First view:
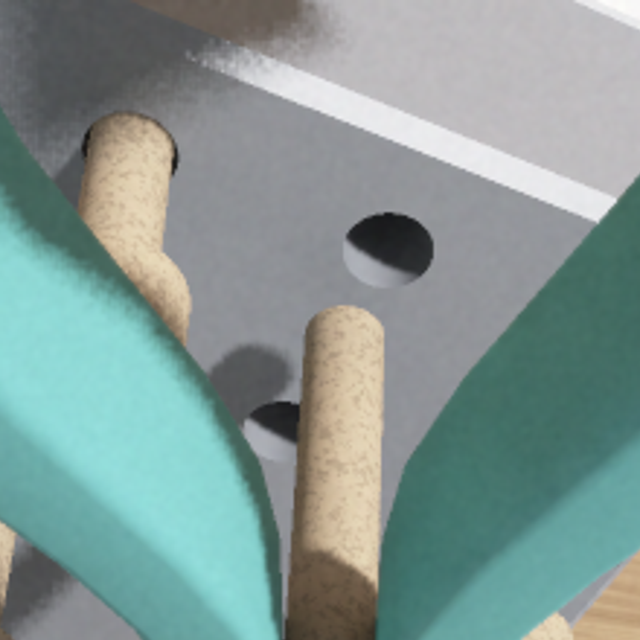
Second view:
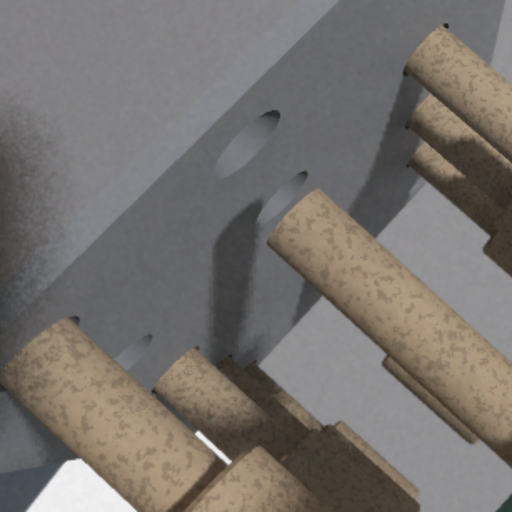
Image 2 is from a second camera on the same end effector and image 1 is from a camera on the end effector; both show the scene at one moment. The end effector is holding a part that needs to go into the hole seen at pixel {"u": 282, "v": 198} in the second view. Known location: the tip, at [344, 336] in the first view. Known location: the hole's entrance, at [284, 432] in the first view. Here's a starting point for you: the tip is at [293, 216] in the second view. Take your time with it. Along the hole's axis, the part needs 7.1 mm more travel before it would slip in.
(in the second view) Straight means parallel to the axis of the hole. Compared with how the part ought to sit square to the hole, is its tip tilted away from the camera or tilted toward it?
Toward it
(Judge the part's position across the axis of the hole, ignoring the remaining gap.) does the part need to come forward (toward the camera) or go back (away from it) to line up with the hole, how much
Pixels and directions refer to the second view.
back, 20.8 mm
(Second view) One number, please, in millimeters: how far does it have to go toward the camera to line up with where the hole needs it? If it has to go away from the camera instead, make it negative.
-20.8 mm
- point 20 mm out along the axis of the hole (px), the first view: [278, 566]
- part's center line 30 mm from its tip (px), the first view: [333, 566]
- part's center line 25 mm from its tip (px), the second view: [470, 377]
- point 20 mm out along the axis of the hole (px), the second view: [400, 302]
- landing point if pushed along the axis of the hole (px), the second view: [244, 172]
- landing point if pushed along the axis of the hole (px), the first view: [345, 290]
